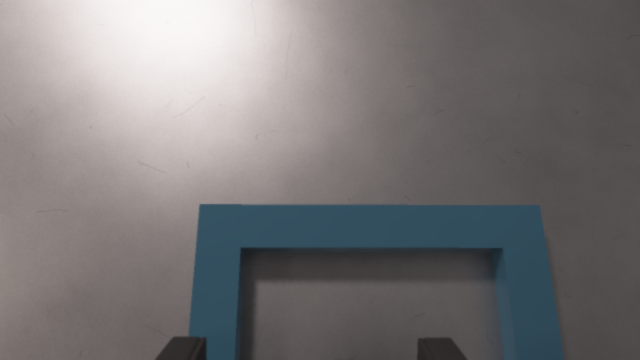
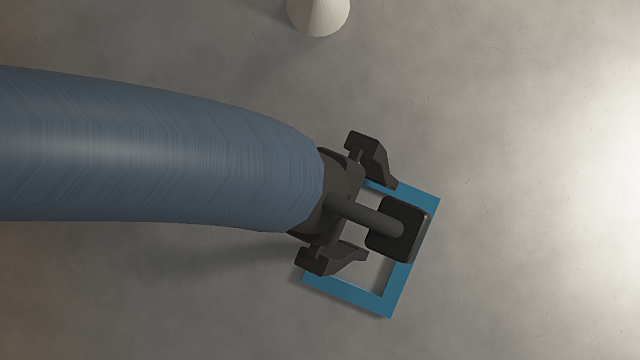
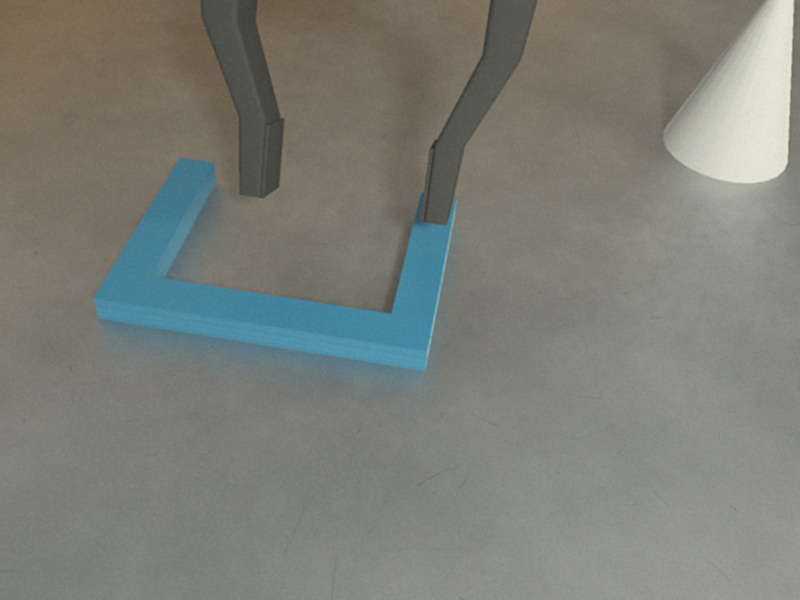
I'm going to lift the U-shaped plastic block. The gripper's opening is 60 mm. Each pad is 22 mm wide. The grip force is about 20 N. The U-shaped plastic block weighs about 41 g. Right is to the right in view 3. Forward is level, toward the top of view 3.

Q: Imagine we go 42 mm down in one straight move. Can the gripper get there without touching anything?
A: No
